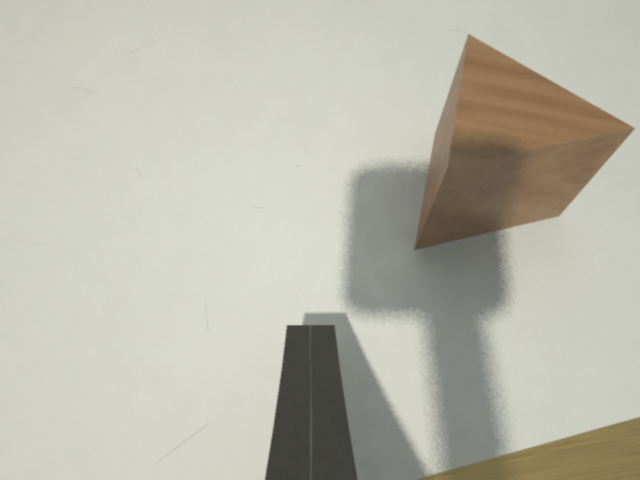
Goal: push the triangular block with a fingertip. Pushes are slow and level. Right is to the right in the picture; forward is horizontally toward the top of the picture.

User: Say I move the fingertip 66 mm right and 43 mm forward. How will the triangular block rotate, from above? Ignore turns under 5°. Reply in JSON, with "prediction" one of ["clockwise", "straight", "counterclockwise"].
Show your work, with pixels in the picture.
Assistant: The push goes from (310, 349) to (530, 209).
In the picture, it goes mostly right.
The center of mass is at (489, 157). Projected to the push's height, it's at (479, 176).
The push's line passes below the center of mass.
Pushing right, below the center of mass, turns it counterclockwise.
Answer: {"prediction": "counterclockwise"}

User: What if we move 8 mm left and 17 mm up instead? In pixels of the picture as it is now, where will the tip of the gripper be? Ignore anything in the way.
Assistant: (273, 328)
